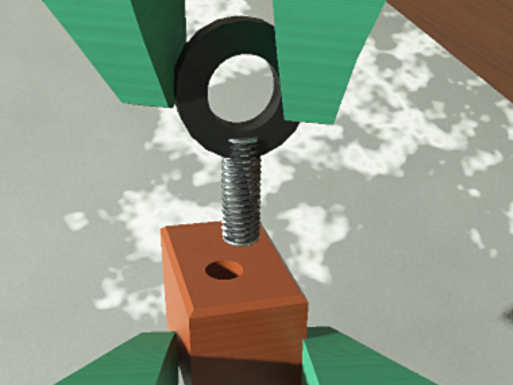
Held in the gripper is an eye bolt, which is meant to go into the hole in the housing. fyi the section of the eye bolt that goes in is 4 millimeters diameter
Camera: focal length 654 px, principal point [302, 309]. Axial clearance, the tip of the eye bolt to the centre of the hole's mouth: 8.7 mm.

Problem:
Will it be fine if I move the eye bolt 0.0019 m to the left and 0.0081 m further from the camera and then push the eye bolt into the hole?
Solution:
Yes. It's already straight, so go ahead.
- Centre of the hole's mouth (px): [224, 269]
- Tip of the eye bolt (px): [241, 238]
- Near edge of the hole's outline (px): [224, 279]
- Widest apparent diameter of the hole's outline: 38 px
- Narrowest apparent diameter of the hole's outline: 19 px
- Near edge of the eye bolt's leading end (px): [241, 247]
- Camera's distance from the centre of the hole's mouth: 8.0 cm
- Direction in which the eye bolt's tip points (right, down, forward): [-0.06, 0.82, 0.56]
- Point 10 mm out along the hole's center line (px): [223, 193]
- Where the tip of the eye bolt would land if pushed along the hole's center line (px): [240, 307]
